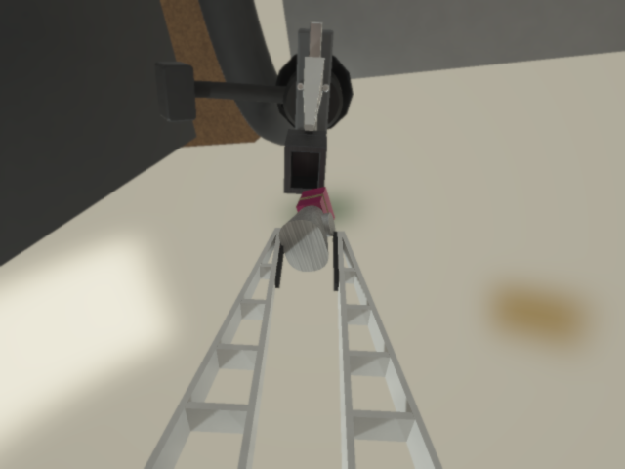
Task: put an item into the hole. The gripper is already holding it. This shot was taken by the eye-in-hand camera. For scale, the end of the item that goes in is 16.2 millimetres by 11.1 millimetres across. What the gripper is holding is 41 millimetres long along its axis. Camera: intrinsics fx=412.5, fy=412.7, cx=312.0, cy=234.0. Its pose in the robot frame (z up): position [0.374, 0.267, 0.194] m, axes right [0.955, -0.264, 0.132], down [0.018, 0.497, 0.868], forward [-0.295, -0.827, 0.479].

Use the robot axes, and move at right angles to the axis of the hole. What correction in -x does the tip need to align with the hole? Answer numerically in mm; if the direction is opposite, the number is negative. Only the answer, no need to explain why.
6
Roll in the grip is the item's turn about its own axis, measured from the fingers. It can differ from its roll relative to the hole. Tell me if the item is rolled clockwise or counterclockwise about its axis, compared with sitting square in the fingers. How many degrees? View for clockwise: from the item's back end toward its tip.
counterclockwise, 19 degrees
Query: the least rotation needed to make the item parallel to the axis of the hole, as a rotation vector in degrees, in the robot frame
[1, 0, -8]
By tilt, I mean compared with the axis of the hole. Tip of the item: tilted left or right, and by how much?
Right by 9°
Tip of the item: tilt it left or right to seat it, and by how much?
Left by 9°
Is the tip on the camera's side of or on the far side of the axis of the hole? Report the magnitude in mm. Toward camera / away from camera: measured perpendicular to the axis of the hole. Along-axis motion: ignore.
far side, 12 mm
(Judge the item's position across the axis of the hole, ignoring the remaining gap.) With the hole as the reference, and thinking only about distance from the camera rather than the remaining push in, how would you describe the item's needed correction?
Closer to the camera
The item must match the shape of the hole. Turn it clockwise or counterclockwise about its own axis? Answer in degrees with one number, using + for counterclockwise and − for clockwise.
-19
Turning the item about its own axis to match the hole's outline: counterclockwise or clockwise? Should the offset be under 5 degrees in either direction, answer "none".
clockwise
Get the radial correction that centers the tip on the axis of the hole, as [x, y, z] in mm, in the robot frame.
[-5.5, 1.7, -12.9]
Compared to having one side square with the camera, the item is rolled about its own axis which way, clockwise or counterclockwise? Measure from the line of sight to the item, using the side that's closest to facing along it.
counterclockwise
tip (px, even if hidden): (319, 202)
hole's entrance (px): (304, 171)
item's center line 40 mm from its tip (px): (304, 245)
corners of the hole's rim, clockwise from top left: (291, 152), (319, 153), (317, 189), (290, 188)
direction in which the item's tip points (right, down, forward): [0.17, -0.50, 0.85]
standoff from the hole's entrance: 9 mm
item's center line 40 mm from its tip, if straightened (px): (319, 247)
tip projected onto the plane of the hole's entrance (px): (320, 194)
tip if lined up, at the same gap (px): (304, 178)
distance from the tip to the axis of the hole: 14 mm
